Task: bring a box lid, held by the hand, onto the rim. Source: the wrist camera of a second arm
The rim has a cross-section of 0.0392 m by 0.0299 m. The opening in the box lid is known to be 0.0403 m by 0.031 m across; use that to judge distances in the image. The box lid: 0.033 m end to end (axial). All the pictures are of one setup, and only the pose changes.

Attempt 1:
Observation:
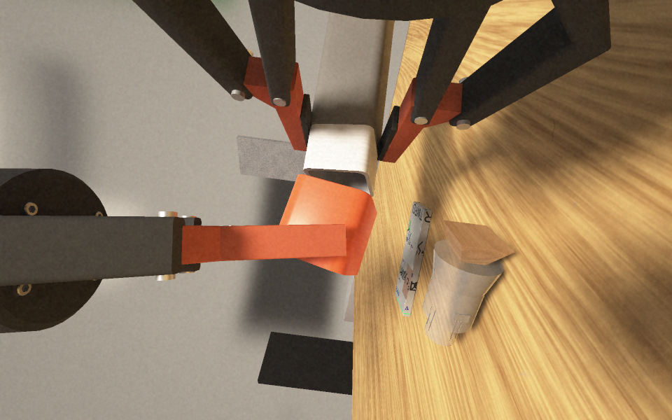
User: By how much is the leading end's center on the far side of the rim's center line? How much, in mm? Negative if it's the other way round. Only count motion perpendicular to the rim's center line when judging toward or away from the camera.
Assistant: -5.1
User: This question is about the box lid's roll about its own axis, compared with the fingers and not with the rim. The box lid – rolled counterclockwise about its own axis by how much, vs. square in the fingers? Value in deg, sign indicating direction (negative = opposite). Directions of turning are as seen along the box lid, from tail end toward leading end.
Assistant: 22

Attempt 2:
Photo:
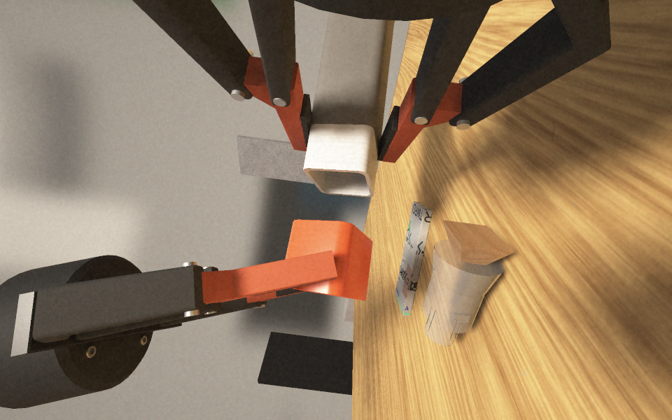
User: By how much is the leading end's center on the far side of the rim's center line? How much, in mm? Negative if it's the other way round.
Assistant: 19.0
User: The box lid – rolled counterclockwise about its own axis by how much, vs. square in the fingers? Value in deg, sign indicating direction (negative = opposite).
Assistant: 23

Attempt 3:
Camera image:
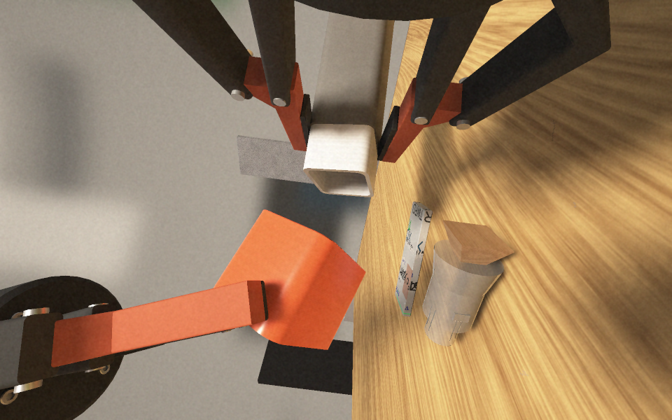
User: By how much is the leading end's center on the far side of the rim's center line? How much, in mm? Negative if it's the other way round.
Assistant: -22.1
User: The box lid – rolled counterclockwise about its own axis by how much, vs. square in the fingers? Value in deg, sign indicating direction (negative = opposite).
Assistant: 15

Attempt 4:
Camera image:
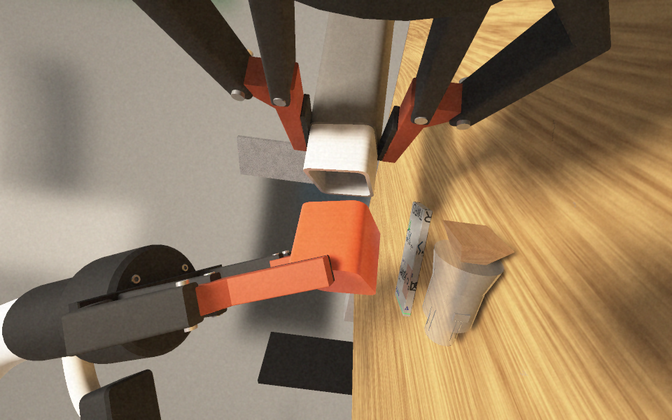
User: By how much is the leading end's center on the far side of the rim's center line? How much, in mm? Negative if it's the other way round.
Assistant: 13.3
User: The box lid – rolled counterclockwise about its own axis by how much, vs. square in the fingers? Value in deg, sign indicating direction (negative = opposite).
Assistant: 8
